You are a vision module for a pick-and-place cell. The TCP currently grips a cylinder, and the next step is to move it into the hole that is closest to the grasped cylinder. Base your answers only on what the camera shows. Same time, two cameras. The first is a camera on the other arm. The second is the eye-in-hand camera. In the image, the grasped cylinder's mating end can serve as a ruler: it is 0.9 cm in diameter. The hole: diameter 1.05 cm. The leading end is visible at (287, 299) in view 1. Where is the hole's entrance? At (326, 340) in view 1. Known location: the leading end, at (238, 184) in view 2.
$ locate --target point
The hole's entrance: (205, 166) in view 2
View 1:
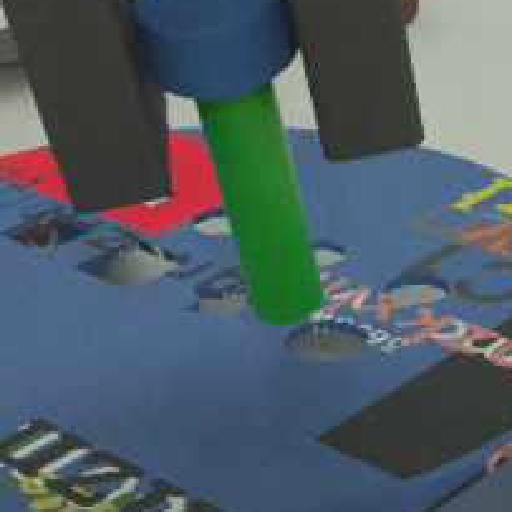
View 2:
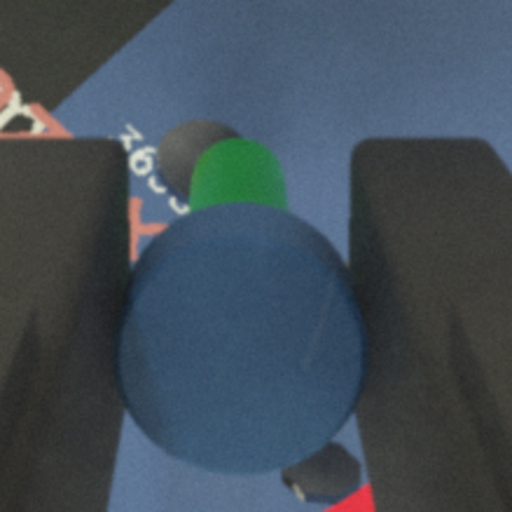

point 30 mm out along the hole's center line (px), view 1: (315, 116)
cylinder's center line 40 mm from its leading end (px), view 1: (218, 29)
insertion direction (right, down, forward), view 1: [0.05, 0.92, 0.39]
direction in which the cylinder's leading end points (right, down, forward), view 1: [0.18, 0.77, 0.61]
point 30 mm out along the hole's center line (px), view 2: (144, 336)
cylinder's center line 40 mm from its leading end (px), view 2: (240, 331)
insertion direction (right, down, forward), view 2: [0.15, -0.48, 0.86]
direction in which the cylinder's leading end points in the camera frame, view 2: [0.00, -0.25, 0.97]
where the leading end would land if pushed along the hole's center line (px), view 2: (249, 148)
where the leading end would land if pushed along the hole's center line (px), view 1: (290, 351)

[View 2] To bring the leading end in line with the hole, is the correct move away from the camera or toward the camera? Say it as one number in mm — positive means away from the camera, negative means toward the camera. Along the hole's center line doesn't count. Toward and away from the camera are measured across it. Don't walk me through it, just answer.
4

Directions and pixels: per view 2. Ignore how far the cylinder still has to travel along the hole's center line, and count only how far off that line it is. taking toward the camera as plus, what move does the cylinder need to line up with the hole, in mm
-4 mm

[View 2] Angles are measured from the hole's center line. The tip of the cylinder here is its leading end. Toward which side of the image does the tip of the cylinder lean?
Left

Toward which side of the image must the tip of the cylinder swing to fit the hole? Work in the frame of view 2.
Right

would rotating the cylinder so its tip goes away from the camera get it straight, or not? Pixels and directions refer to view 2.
no

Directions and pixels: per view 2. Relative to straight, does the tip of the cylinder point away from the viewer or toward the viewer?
away

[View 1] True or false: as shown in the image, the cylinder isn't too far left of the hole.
False

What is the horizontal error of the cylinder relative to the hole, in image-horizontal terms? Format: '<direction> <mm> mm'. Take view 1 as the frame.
left 4 mm
